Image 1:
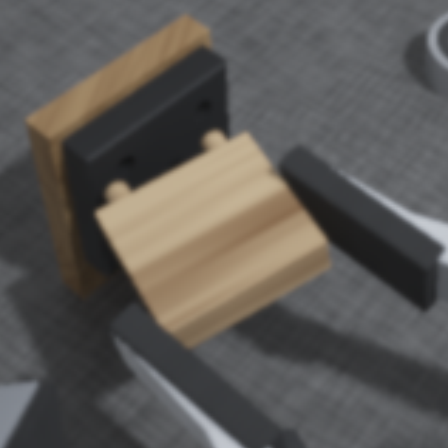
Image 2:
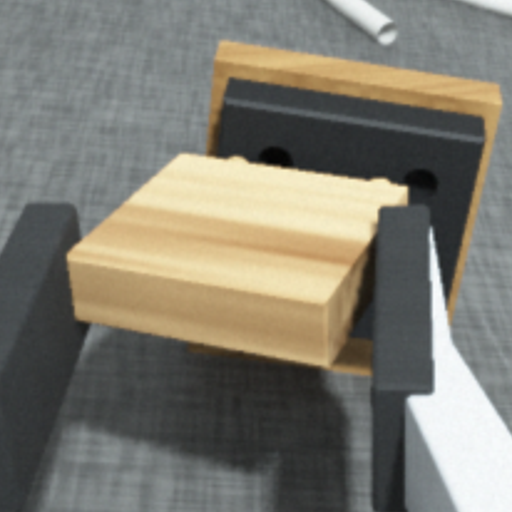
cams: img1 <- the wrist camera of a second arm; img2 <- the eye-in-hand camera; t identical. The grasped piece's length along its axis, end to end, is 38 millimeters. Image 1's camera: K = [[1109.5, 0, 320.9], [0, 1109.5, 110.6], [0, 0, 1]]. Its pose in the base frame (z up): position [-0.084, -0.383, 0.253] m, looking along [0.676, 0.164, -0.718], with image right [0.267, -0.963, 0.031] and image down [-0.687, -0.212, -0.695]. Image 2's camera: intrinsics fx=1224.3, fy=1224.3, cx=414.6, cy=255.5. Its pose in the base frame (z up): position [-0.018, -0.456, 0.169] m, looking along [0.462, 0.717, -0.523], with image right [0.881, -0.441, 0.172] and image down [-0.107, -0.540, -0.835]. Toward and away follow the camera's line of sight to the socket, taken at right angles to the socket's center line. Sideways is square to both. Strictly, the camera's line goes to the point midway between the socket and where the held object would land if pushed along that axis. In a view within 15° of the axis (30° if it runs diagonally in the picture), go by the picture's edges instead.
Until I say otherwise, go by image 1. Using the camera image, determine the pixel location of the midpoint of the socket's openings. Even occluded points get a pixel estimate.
(164, 138)
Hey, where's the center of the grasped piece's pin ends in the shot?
(163, 163)
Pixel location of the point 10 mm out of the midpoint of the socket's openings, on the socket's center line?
(198, 163)
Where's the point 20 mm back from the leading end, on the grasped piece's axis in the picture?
(207, 231)
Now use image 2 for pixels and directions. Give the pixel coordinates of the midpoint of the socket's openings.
(348, 173)
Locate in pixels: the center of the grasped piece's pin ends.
(310, 180)
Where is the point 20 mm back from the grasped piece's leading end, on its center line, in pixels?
(254, 243)
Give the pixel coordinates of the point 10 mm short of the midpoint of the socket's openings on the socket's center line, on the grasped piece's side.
(345, 207)
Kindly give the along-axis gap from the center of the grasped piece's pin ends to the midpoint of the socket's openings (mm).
6
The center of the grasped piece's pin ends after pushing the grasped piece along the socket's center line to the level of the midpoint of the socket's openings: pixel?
(312, 162)
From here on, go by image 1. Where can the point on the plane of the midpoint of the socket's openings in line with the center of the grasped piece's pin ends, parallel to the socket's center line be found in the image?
(144, 149)
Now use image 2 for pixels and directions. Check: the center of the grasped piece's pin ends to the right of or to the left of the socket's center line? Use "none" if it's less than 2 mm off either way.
left
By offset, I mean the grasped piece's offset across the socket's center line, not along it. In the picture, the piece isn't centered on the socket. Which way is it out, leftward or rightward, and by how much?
Leftward, 5 mm
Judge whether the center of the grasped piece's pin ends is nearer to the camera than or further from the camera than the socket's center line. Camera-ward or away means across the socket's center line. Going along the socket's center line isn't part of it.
nearer
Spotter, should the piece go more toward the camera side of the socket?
No
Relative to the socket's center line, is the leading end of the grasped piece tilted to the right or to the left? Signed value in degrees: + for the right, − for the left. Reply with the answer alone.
18
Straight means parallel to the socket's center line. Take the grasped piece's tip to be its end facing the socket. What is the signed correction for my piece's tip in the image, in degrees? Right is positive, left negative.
-18°
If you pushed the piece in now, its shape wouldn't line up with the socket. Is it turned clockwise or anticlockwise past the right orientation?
It's turned anticlockwise past it.
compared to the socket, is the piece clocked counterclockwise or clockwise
counterclockwise
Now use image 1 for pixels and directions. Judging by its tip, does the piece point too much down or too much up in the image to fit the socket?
up
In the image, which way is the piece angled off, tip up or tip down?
Tip up
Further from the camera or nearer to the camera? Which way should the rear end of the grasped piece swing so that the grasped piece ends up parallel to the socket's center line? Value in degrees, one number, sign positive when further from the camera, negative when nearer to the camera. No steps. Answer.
9
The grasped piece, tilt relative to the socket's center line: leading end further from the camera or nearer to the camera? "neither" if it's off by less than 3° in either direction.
further
